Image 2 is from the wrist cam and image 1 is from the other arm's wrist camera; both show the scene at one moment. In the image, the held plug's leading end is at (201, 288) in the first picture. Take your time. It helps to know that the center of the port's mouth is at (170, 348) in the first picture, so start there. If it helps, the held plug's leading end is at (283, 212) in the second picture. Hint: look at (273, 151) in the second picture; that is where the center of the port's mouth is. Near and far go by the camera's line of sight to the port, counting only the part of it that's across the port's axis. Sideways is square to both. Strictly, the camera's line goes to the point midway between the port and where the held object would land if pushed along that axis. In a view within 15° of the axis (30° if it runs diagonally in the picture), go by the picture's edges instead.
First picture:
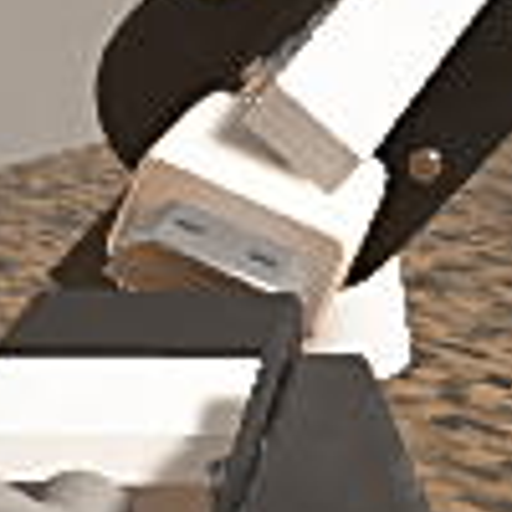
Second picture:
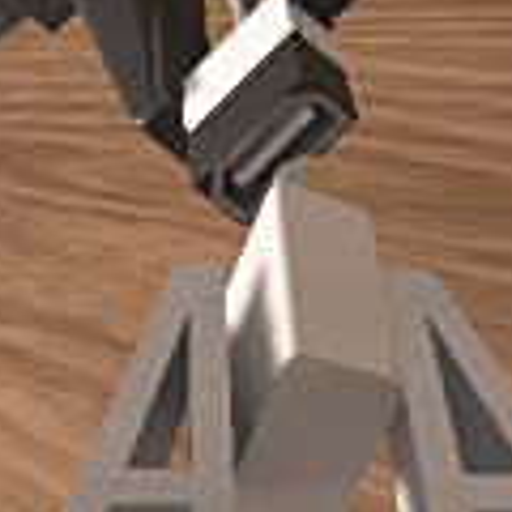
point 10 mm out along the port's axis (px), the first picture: (197, 294)
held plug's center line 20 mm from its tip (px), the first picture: (257, 207)
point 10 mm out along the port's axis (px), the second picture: (283, 206)
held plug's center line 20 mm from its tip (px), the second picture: (298, 358)
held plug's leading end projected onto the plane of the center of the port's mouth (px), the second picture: (273, 151)
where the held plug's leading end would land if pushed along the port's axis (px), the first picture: (170, 347)

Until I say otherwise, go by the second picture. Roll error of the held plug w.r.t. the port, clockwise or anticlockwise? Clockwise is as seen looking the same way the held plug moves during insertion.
anticlockwise

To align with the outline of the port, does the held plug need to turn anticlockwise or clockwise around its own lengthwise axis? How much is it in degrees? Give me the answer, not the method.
clockwise, 23 deg

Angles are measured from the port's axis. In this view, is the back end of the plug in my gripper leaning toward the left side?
Yes

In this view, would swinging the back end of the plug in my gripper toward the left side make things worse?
Yes

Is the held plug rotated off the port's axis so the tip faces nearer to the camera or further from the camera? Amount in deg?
nearer, 2 deg

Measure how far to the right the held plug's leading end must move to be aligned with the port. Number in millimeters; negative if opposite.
0.1
